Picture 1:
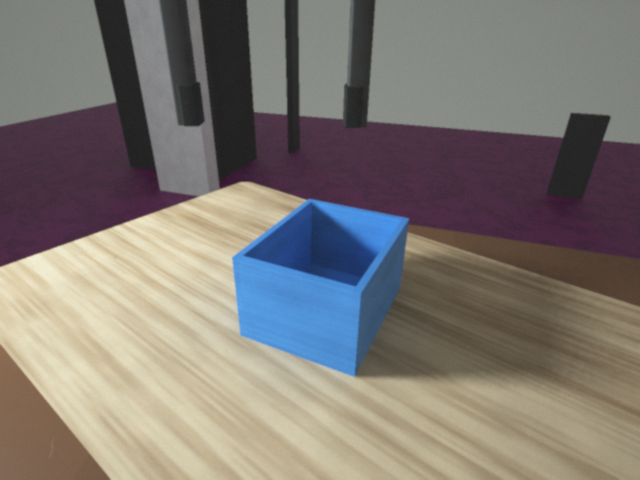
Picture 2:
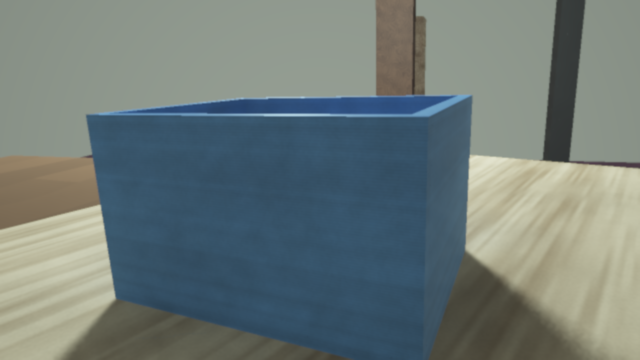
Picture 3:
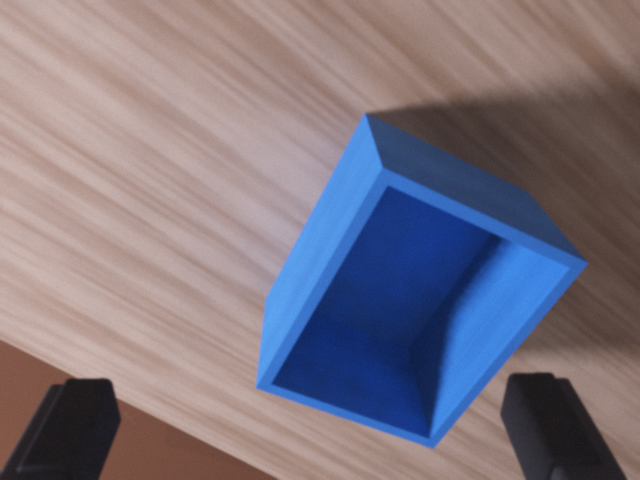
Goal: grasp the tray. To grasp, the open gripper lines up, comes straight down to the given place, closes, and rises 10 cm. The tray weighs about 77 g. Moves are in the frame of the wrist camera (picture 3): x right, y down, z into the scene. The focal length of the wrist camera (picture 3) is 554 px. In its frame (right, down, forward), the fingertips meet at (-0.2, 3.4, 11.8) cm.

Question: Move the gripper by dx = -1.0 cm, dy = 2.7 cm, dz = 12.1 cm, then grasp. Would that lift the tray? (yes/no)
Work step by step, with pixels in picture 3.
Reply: Open fingertips: (196, 381) and (387, 379)
Their height above the table: 2.0 cm
Way in: a finger hits the tray at (403, 431).
Answer: no
